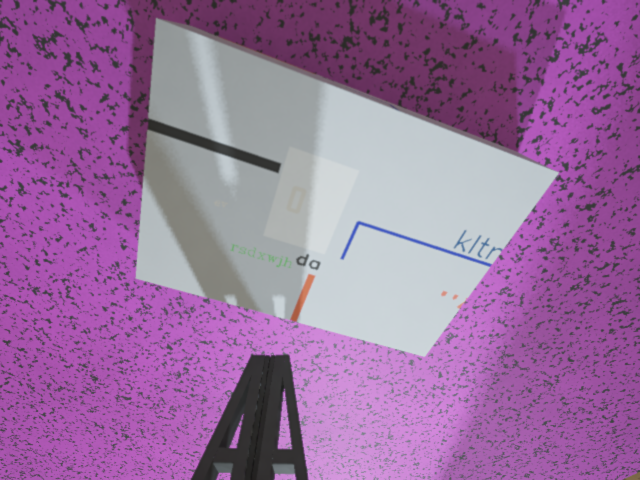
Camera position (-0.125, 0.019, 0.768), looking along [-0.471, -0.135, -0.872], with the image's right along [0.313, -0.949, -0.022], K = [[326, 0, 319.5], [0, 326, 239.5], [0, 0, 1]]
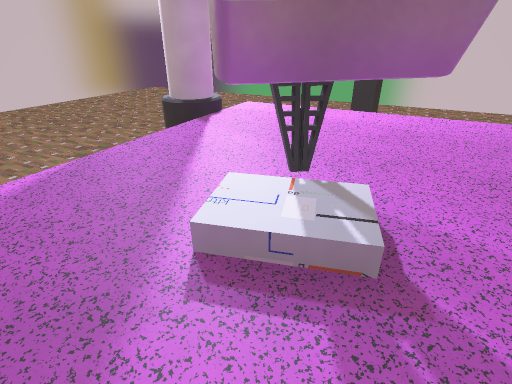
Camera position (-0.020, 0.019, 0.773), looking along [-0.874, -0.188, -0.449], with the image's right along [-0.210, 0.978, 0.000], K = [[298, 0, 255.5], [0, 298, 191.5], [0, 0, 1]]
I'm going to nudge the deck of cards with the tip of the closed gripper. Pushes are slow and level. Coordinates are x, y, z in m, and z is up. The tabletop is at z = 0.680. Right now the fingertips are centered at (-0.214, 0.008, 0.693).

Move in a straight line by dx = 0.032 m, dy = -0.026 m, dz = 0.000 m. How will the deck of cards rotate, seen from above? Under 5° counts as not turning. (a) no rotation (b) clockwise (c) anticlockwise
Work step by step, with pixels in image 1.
The push goes from (271, 359) to (382, 309).
In image 1, it goes mostly right.
The center of mass is at (325, 216). Projected to the push's height, it's at (325, 223).
The push's line passes below the center of mass.
Pushing right, below the center of mass, turns it counterclockwise.
Answer: c
